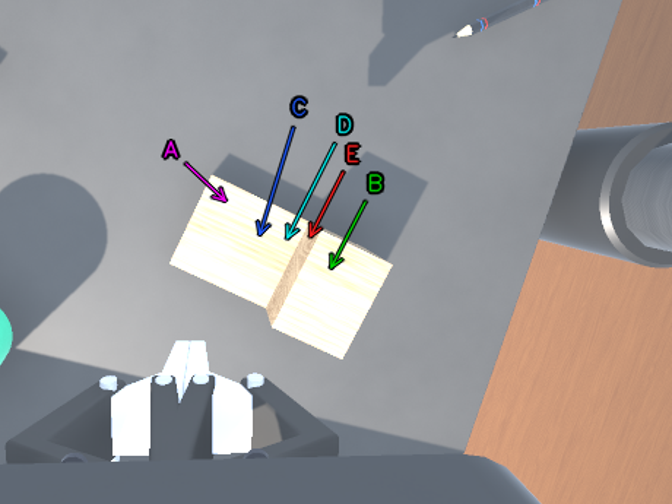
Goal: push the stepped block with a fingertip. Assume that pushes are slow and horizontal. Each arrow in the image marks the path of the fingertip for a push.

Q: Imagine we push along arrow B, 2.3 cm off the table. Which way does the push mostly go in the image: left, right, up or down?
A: down

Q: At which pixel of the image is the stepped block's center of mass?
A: [295, 270]

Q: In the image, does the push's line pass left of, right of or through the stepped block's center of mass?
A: Right of it

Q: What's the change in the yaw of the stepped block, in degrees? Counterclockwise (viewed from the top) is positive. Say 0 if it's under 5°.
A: -17
